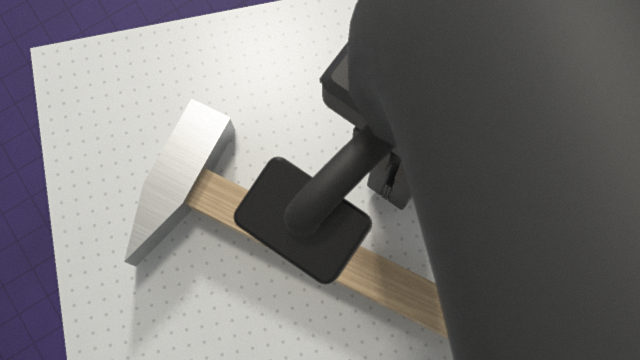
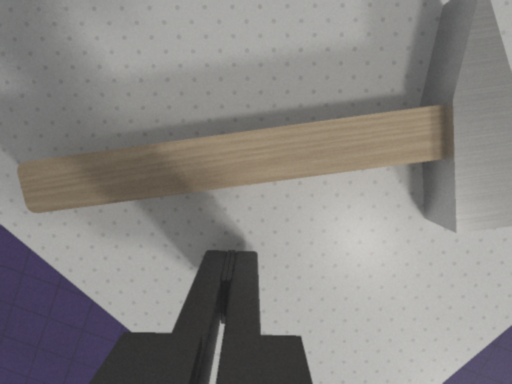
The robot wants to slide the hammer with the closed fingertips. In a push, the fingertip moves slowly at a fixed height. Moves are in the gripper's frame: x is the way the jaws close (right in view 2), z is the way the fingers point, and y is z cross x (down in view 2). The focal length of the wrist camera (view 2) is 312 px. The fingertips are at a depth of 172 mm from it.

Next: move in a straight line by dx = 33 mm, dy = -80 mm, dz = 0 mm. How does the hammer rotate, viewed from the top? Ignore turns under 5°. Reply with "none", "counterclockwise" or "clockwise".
clockwise

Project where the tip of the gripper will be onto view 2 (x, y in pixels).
(299, 121)

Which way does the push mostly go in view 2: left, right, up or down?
up
